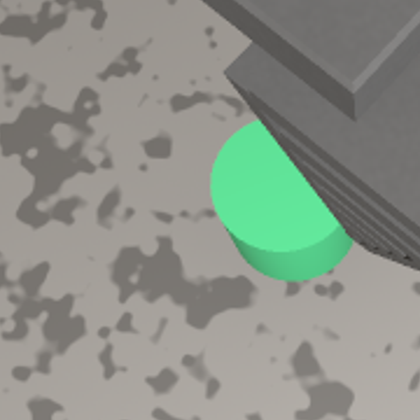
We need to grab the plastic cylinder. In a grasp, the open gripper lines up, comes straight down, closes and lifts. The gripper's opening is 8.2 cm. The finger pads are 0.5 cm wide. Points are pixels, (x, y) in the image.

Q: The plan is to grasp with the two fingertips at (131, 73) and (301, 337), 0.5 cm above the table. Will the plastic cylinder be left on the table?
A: Yes.
